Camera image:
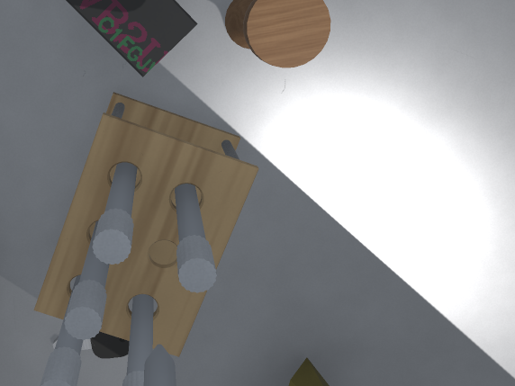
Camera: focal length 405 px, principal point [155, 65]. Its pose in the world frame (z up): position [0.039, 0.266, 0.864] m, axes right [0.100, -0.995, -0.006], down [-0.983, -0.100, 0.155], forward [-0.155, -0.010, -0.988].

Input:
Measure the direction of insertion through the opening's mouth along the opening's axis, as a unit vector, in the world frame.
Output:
[0.00, 0.00, -1.00]
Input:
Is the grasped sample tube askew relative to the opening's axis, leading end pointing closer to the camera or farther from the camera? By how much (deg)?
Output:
8.9° farther
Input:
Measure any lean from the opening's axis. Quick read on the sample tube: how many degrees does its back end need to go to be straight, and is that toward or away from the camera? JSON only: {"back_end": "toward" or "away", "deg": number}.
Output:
{"back_end": "away", "deg": 8.9}
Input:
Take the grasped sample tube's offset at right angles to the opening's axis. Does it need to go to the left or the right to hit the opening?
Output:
right
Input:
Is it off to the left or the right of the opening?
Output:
left
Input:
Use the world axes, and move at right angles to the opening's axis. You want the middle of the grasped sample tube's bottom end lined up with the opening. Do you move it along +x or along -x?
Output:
+x
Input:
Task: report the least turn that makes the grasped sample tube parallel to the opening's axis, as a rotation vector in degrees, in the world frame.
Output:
[1, -9, 0]
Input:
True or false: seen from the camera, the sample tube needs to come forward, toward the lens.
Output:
True
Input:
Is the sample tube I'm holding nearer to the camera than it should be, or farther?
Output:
It's farther than it should be.
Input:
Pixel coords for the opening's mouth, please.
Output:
[164, 255]
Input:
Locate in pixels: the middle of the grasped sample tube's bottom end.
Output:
[159, 347]
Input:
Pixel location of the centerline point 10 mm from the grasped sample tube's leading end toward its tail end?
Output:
[159, 371]
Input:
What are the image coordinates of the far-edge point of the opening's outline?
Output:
[164, 269]
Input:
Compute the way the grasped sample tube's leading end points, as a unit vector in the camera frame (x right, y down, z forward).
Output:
[0.00, 0.00, 1.00]
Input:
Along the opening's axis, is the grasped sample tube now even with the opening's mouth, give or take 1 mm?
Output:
no
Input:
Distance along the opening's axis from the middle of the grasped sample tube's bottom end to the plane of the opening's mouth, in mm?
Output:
42.4 mm
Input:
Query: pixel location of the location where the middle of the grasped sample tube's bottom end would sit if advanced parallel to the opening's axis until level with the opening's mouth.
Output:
[159, 263]
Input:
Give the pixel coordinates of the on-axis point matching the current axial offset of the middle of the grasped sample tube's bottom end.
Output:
[166, 337]
